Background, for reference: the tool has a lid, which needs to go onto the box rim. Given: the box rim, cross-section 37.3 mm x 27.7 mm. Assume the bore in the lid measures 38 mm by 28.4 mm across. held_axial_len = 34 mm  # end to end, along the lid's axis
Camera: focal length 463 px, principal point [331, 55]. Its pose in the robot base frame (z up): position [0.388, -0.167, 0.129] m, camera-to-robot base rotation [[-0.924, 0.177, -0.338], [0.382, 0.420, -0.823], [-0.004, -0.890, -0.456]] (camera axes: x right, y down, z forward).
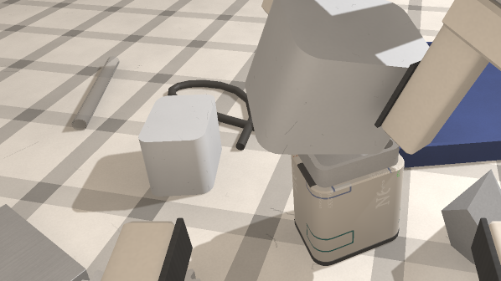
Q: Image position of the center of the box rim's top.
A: [347, 139]
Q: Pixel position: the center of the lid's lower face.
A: [315, 113]
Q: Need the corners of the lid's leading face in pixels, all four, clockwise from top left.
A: [241, 73], [356, 82], [390, 154], [259, 155]
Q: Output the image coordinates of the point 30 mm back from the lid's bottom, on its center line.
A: [351, 38]
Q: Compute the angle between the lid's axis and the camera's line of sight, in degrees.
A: 49°
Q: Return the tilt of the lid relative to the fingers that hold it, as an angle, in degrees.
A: 0°
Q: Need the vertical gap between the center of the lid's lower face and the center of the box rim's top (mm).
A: 38.7 mm
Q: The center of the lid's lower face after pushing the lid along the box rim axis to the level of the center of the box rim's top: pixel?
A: [317, 206]
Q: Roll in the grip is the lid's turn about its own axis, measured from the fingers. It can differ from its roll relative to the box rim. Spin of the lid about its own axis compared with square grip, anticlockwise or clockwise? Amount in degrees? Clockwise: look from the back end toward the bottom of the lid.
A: Clockwise, 26°
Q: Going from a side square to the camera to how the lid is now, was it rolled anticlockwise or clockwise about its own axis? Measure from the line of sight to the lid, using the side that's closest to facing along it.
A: Anticlockwise
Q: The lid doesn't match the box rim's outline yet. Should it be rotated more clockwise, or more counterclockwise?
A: It should be rotated more counterclockwise.
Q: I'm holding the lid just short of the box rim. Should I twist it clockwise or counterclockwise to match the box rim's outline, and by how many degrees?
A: Counterclockwise, 6 degrees.
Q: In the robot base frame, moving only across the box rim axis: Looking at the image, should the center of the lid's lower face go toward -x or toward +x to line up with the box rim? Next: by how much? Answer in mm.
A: -x, 24.9 mm
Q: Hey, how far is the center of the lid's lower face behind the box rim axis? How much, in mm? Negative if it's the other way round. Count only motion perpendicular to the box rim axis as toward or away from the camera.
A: -37.7
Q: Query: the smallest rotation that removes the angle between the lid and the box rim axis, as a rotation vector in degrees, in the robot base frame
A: [16, 16, 0]
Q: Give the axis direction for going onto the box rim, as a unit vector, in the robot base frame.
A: [0.00, 0.00, -1.00]
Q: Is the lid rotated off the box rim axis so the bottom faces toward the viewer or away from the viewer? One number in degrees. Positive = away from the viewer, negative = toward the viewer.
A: +9
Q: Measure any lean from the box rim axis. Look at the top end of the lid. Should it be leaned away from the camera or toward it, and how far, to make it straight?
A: Away from the camera, 9 degrees
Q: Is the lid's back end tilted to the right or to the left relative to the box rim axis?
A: Right
